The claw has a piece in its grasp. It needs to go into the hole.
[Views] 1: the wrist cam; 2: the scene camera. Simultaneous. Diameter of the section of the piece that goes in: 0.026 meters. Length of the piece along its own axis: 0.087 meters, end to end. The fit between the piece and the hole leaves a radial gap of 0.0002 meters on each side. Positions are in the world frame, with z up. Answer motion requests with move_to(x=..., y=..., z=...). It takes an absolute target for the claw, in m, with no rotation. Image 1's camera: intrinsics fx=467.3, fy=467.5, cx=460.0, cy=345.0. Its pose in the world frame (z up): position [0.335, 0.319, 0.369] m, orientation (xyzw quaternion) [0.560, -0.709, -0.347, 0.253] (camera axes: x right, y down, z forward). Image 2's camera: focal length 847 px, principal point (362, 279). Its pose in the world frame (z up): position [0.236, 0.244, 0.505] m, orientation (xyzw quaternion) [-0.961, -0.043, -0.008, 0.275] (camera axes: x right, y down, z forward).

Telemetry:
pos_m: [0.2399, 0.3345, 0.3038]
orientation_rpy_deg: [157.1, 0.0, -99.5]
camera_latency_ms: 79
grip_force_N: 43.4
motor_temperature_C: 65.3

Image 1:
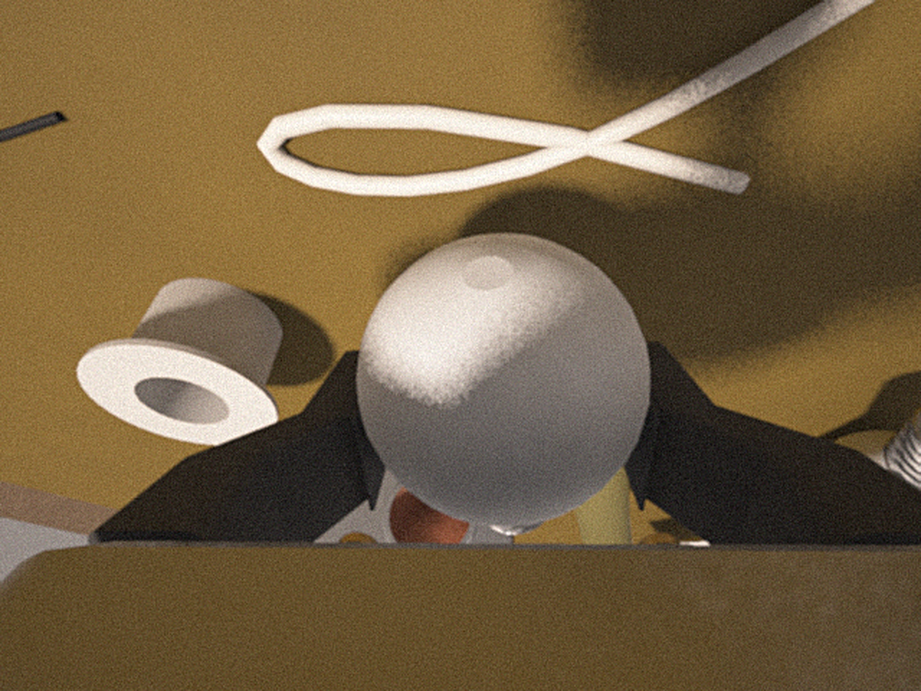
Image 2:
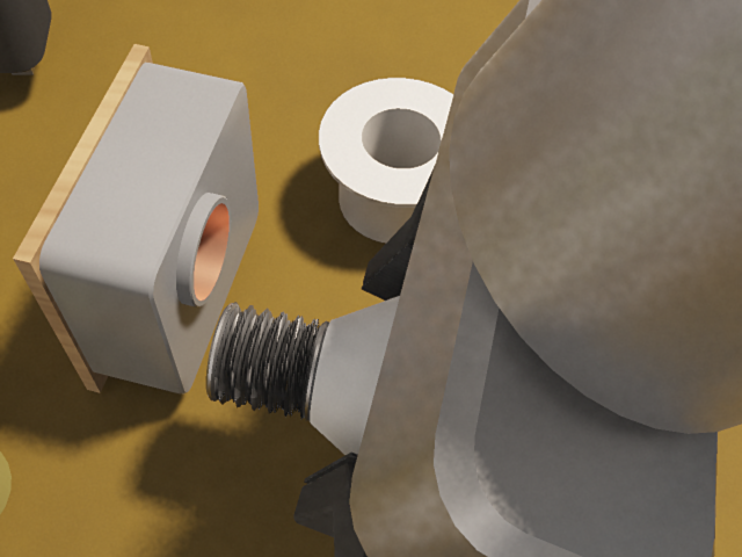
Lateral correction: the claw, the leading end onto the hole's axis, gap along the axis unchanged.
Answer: move_to(x=0.2443, y=0.3604, z=0.3061)
